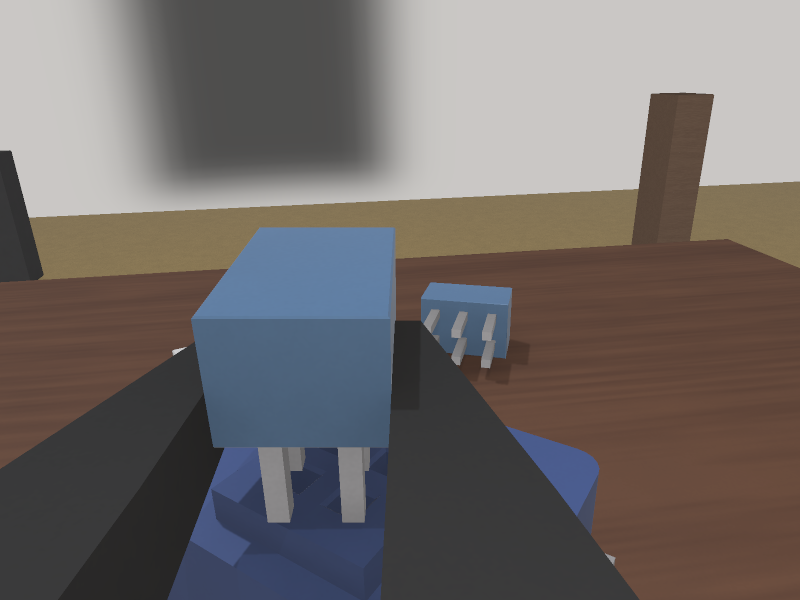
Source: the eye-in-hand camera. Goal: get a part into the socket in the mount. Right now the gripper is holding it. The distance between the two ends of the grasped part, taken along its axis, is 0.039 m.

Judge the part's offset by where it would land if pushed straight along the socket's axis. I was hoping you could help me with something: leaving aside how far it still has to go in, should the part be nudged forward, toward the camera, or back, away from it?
back

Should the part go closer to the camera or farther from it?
Farther

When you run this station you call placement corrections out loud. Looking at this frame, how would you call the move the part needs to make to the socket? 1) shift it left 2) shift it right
2

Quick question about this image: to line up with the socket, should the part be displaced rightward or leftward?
It should be displaced rightward.

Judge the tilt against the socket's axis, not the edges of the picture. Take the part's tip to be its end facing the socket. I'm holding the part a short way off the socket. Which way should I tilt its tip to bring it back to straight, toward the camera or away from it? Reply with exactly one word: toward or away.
toward

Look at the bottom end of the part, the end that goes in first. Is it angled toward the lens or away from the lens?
away

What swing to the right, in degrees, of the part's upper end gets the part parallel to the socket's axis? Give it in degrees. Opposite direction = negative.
-1

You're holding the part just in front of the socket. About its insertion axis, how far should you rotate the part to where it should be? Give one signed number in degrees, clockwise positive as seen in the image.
+33°

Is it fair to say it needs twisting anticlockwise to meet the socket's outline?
No

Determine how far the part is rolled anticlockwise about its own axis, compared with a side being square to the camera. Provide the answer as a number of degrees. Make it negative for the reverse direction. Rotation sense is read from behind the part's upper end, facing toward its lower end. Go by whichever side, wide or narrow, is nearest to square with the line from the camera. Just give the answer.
-10

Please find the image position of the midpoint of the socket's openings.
(364, 451)

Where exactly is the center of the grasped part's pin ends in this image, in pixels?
(326, 464)

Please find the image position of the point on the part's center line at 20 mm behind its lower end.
(320, 370)

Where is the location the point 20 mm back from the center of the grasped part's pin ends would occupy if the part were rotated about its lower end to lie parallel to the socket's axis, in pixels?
(318, 367)

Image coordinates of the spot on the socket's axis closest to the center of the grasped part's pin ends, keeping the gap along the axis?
(363, 446)

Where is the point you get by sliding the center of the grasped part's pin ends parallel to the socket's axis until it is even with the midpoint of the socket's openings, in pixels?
(327, 469)
